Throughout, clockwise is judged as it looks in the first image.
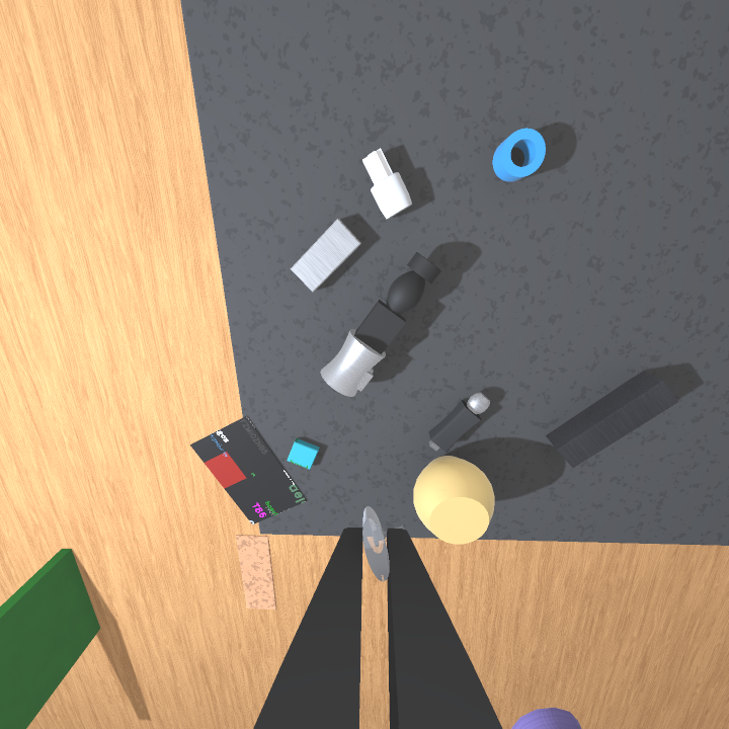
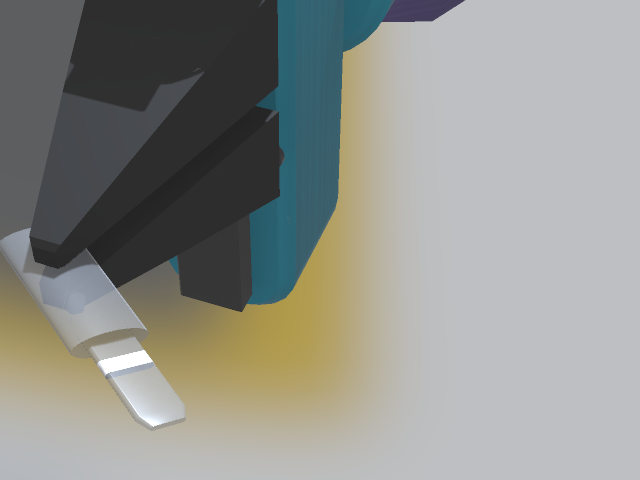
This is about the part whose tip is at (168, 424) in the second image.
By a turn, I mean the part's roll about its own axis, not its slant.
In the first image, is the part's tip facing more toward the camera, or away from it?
Away
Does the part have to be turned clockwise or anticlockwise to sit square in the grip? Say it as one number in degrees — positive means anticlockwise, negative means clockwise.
-16.7
